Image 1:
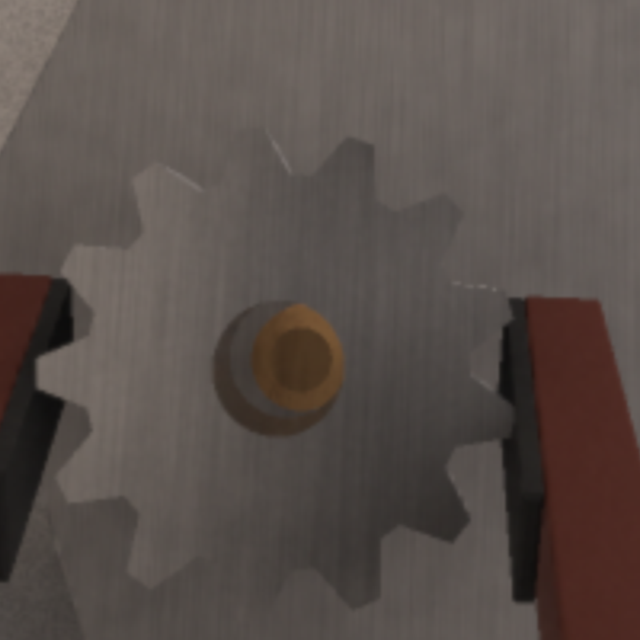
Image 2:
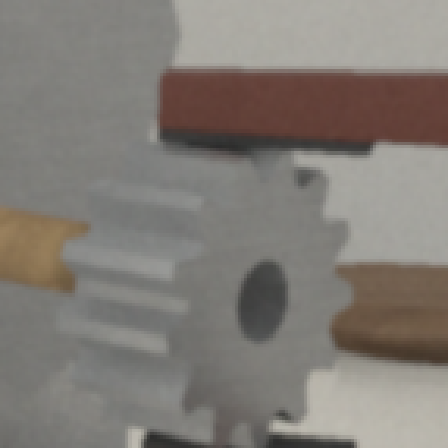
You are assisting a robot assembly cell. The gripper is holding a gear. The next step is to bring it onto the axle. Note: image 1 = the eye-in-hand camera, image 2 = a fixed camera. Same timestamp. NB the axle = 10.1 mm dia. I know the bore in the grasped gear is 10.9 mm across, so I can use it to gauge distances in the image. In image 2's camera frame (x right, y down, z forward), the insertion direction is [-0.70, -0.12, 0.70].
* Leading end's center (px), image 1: (288, 356)
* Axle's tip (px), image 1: (301, 359)
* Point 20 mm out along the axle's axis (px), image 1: (292, 371)
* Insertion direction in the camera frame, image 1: [-0.02, 0.21, 0.98]
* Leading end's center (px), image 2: (152, 279)
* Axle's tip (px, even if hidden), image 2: (87, 260)
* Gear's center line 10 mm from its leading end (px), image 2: (211, 291)
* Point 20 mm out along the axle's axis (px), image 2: (202, 282)
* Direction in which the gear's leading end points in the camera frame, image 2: [-0.70, -0.12, 0.70]
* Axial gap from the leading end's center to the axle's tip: 12 mm
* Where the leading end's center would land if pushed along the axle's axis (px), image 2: (83, 266)
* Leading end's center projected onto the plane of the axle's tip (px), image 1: (294, 350)

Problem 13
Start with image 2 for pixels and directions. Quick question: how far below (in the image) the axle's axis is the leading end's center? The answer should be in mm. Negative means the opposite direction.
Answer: +1

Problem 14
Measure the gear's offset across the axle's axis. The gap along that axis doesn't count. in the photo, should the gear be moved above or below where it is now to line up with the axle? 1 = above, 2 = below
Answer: 1

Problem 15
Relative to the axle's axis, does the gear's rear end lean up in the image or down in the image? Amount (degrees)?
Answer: 0 degrees

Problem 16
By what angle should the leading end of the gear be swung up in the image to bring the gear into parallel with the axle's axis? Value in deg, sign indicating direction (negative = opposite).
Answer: 0

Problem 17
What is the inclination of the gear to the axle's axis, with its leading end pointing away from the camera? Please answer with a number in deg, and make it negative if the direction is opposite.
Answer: 0

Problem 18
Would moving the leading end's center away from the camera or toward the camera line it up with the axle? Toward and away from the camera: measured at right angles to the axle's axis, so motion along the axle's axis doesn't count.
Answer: Away

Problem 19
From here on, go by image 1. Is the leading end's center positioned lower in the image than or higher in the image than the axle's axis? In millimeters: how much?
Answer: 1 mm higher

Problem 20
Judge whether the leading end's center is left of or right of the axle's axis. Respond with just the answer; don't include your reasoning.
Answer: Left
